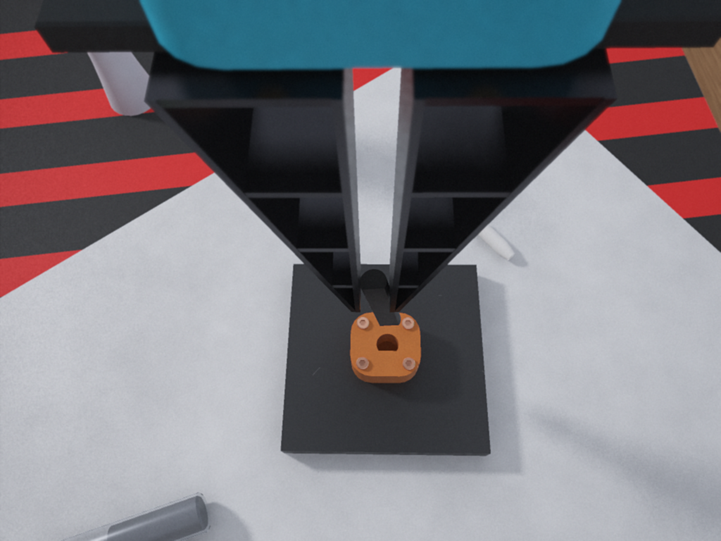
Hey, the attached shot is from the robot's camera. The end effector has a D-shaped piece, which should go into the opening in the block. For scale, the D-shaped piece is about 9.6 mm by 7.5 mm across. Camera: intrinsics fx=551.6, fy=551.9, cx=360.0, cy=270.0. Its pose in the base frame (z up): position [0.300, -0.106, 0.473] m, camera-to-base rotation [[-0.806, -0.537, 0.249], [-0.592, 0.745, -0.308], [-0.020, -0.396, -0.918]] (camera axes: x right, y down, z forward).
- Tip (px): (389, 319)
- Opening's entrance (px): (387, 344)
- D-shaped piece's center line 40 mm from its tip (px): (373, 282)
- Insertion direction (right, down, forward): [0.02, 0.40, 0.92]
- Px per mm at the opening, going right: 2.2
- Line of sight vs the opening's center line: 16°
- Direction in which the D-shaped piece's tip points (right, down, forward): [0.19, 0.40, 0.90]
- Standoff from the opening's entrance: 26.1 mm
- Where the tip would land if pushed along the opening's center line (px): (387, 337)
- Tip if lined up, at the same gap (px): (389, 327)
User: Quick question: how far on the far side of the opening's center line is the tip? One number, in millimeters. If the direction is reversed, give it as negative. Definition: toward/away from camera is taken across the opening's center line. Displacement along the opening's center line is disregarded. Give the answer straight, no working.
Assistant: 3.3
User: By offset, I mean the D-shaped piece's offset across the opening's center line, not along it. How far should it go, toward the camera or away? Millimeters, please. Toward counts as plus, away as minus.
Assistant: +3.3 mm
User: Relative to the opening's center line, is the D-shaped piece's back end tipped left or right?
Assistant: Left
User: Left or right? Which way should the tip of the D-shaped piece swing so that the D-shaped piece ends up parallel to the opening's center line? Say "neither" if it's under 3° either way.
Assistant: Left
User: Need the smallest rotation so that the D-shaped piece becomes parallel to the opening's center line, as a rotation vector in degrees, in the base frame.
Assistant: [5, -8, 0]
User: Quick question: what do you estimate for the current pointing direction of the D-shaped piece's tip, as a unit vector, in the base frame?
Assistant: [-0.14, -0.09, -0.99]
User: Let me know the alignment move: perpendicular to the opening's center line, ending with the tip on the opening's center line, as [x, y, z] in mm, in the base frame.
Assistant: [-1.8, 2.8, 0.0]
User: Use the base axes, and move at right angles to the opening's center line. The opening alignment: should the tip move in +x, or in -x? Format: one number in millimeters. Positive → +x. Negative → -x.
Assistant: -1.8
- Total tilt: 10°
